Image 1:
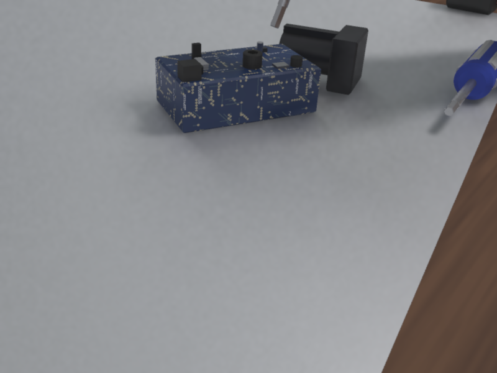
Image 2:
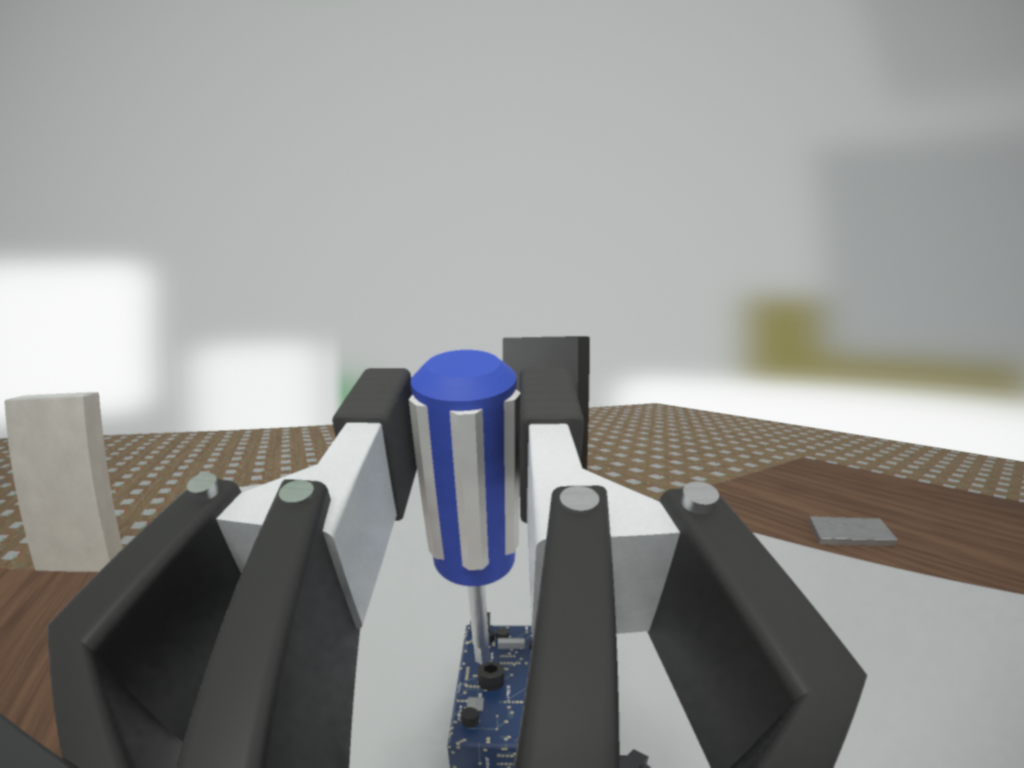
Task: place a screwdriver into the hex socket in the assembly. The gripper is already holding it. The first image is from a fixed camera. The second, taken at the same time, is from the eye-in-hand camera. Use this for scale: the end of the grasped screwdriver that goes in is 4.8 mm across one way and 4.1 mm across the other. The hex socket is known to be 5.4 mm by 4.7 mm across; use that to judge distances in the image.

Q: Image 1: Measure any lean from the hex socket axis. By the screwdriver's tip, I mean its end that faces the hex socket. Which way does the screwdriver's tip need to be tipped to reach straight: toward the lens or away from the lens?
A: Away from the lens, by 9°.
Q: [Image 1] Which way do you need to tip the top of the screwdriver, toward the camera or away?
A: toward
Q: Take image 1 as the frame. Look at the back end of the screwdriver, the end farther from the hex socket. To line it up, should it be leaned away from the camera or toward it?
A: Toward it
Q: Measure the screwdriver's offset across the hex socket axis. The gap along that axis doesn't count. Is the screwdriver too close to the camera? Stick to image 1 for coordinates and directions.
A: No.
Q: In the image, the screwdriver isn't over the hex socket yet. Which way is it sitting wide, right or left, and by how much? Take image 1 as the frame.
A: Right, 9 mm
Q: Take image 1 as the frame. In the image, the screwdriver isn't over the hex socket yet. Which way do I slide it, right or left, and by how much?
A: Left, 9 mm
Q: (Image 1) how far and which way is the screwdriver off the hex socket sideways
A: 9 mm right
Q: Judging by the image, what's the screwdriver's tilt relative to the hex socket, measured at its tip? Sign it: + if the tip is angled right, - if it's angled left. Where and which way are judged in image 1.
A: -18°
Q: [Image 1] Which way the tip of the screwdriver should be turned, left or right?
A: It should be turned to the right.
